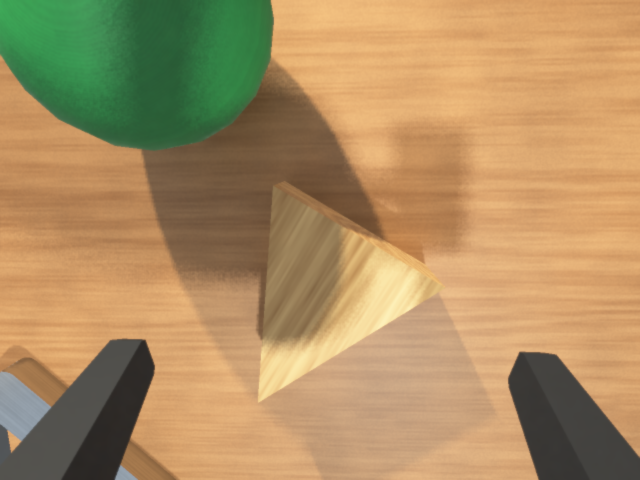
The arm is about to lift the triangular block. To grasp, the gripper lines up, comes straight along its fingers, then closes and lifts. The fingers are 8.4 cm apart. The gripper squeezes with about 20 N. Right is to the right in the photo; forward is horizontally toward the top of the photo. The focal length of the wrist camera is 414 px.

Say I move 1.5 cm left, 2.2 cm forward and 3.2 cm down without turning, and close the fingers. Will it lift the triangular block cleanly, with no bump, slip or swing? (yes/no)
no

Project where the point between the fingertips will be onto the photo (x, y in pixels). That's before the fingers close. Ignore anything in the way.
[281, 239]

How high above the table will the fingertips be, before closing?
3.0 cm
